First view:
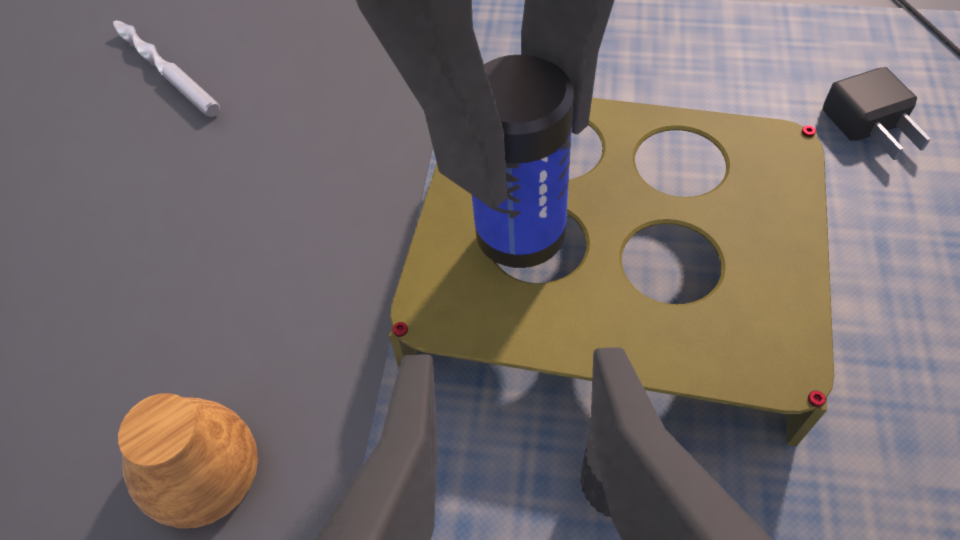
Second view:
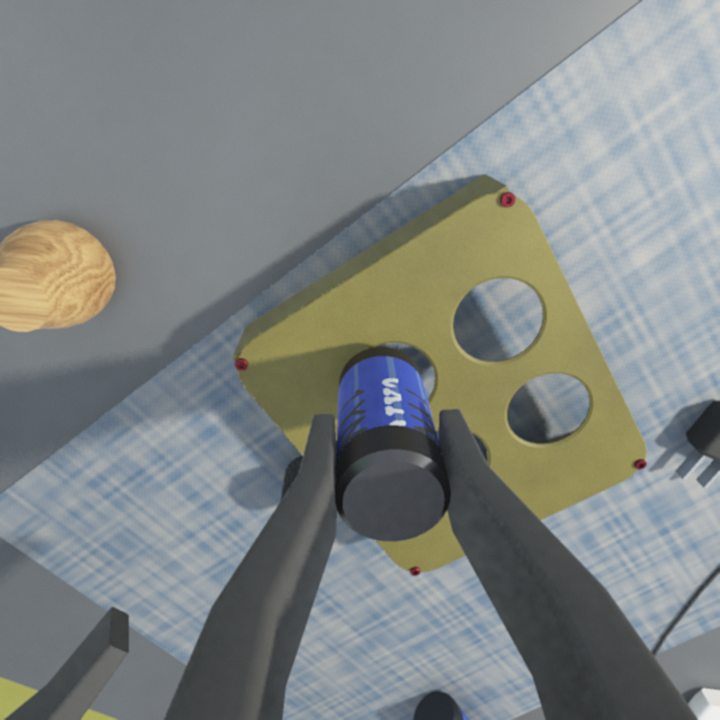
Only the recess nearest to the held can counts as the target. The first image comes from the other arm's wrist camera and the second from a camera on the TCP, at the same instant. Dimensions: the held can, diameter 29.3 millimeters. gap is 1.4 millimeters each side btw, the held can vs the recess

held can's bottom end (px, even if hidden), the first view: (520, 234)
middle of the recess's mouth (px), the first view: (538, 241)
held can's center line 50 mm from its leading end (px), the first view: (518, 126)
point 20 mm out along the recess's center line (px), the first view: (539, 204)
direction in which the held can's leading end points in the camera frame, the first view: [0.06, 0.55, 0.83]
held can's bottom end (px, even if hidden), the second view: (380, 381)
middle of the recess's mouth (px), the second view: (392, 382)
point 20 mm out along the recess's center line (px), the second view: (397, 411)
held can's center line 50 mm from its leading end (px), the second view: (389, 467)
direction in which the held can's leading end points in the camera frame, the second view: [-0.02, -0.42, 0.91]
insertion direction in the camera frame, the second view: [-0.03, -0.44, 0.90]
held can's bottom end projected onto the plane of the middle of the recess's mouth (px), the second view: (379, 374)
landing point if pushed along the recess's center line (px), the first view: (520, 244)

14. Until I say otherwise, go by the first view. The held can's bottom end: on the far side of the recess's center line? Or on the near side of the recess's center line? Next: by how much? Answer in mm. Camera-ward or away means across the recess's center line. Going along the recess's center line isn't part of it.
near side, 1.3 mm

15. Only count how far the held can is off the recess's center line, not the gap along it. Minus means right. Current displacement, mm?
6.0 mm

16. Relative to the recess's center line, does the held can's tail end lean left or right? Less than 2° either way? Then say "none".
none

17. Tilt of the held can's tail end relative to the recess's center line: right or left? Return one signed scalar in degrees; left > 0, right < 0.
1

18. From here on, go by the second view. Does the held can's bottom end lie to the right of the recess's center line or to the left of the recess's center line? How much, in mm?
left, 4.3 mm

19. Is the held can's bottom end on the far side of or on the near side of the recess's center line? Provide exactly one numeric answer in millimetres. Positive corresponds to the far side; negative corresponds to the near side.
-4.3

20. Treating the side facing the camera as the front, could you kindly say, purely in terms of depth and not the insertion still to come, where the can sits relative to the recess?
In front of it
